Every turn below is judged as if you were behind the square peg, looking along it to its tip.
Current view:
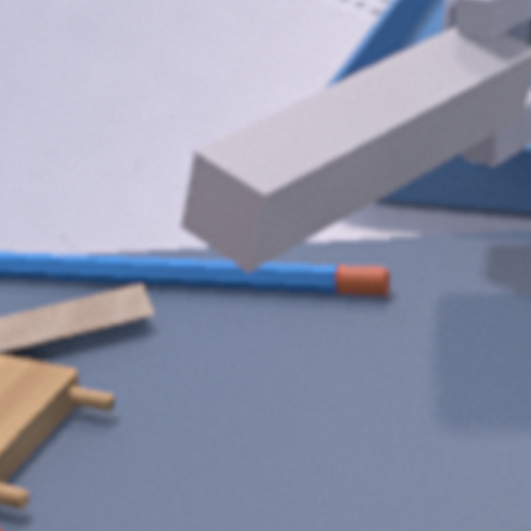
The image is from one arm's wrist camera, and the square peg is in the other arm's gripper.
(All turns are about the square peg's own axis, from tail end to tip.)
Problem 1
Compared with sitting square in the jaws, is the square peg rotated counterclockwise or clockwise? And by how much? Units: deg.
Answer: Counterclockwise, 17°
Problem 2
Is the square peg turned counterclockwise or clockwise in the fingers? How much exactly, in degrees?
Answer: Counterclockwise, 17°
